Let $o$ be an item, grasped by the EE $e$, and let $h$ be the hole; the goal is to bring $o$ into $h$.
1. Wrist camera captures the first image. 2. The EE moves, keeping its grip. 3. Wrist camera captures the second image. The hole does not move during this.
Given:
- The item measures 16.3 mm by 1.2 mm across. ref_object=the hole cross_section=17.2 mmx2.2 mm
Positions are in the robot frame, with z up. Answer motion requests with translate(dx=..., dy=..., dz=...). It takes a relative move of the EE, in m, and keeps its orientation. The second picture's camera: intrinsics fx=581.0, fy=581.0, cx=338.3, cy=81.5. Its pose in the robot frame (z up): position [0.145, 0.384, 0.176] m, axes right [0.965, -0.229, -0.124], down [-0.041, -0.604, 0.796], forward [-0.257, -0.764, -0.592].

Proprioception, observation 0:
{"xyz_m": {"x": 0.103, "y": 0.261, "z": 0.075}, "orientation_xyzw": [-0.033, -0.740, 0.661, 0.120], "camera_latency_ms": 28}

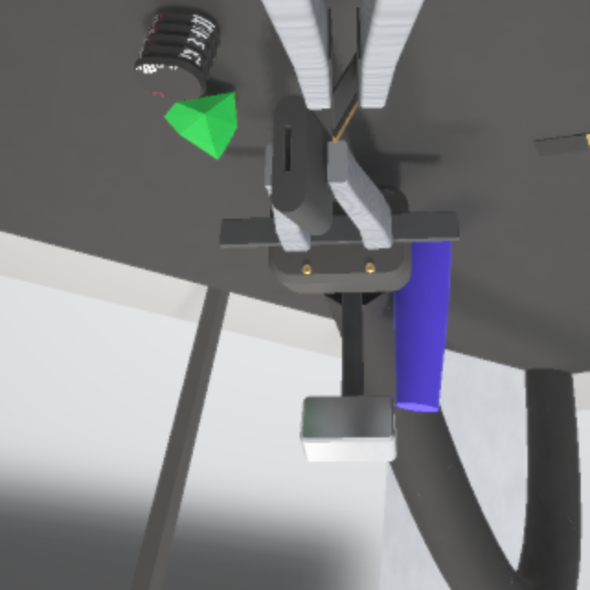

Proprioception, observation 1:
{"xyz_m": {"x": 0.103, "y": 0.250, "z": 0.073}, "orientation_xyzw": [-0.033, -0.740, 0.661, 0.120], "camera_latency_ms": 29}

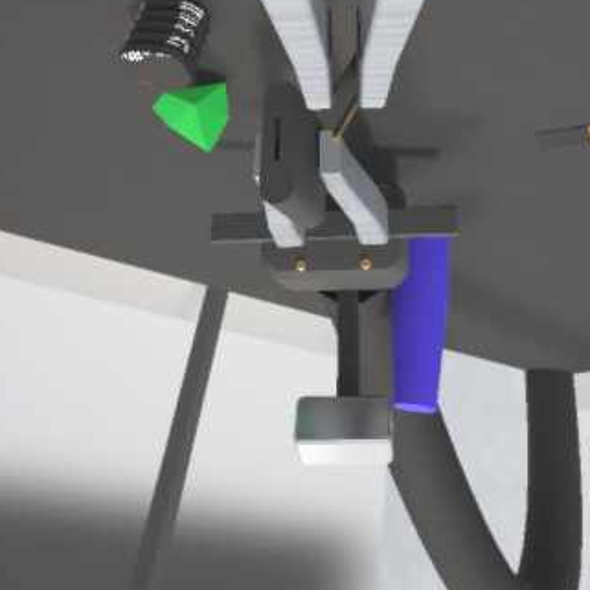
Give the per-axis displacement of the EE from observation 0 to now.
{"x": 0.000, "y": -0.011, "z": -0.002}

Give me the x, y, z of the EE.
{"x": 0.103, "y": 0.250, "z": 0.073}

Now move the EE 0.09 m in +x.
translate(dx=0.090, dy=0.000, dz=0.000)
